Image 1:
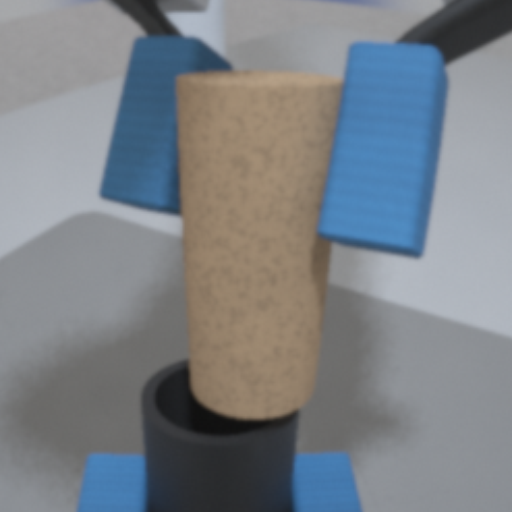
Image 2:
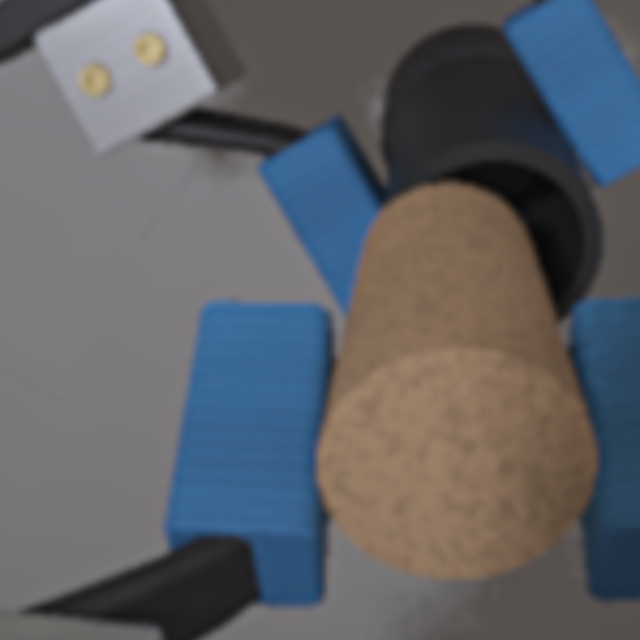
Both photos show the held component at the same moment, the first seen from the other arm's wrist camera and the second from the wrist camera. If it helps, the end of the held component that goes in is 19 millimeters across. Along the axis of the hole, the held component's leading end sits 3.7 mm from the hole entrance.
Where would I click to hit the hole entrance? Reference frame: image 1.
[220, 395]

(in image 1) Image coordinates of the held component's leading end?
[252, 382]

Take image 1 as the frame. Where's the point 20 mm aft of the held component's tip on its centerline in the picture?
[257, 251]

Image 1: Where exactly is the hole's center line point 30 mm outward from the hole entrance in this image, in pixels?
[222, 199]

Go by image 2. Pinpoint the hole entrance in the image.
[493, 247]

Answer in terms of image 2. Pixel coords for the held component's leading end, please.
[446, 263]

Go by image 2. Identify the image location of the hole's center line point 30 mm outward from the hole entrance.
[512, 370]

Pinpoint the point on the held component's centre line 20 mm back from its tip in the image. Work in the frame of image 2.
[450, 345]

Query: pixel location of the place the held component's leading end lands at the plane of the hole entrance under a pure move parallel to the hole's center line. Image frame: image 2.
[445, 250]

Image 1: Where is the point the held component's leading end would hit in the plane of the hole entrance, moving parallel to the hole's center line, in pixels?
[252, 403]

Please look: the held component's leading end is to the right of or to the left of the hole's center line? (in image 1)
right

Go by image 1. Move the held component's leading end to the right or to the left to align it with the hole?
left

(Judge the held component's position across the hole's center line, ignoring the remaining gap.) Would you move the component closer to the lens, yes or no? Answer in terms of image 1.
No

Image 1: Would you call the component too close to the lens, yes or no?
Yes

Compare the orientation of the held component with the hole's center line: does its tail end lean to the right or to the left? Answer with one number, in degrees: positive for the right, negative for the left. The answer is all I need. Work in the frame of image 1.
0

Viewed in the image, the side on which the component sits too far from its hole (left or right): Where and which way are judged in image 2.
Left
